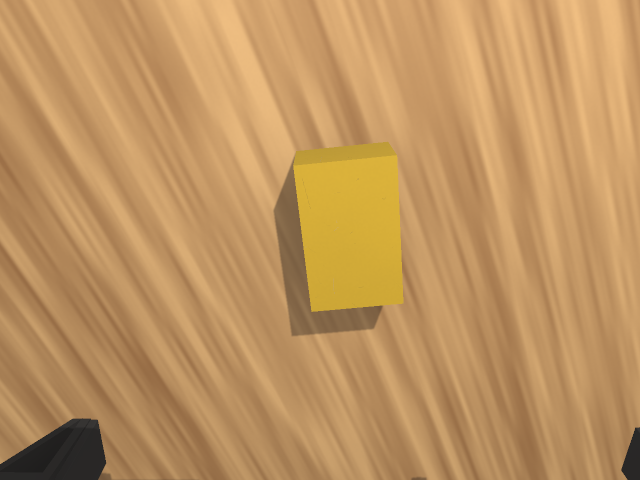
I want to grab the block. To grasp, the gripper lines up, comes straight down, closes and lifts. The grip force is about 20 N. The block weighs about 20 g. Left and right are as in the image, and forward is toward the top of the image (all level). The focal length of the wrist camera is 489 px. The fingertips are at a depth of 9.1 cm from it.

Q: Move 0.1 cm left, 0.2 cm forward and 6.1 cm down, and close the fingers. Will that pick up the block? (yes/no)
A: yes

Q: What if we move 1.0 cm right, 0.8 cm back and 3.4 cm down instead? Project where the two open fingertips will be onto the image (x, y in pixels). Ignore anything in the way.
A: (200, 367) and (581, 372)

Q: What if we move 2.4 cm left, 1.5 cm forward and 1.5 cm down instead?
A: (2, 326) and (485, 334)

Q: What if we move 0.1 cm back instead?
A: (103, 444) and (625, 451)

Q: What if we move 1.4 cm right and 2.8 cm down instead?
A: (209, 352) and (616, 358)
